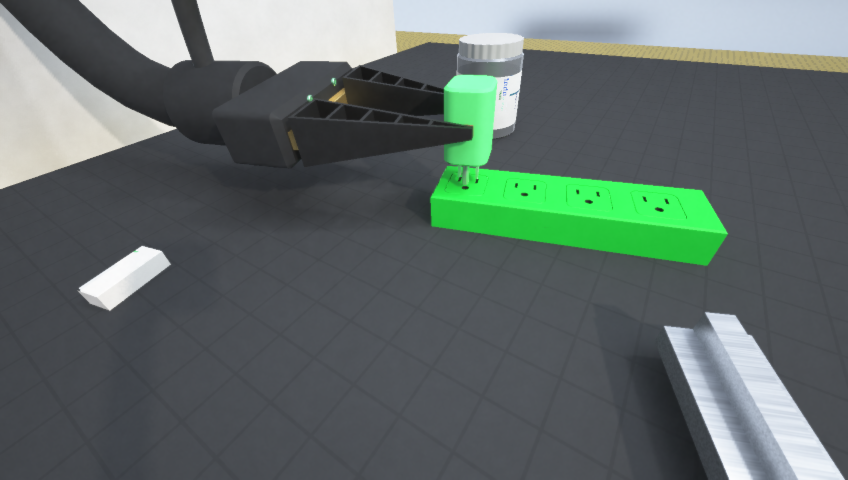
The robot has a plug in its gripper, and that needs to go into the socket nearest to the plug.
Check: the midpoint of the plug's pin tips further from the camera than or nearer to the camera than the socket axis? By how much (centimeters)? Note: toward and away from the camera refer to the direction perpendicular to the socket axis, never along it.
0.1 cm nearer
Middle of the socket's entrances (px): (466, 183)
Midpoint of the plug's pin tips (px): (466, 179)
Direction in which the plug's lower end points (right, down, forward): [0.03, 0.79, 0.61]
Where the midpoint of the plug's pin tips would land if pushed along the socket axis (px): (466, 184)
